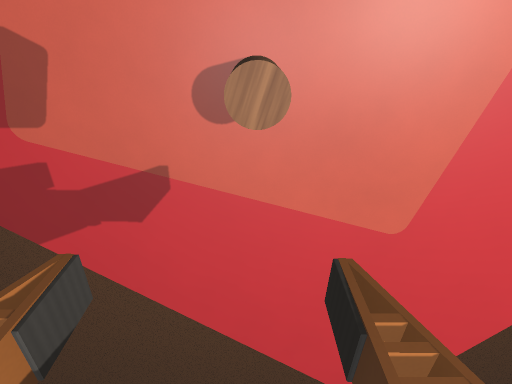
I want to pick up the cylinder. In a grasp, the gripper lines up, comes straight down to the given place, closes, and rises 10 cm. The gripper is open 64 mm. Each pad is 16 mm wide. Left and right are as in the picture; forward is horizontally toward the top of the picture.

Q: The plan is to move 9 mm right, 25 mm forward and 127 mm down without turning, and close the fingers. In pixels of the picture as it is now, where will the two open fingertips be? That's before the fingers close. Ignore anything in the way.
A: [195, 93] and [300, 96]

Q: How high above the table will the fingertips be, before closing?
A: 2 mm

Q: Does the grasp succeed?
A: Yes.
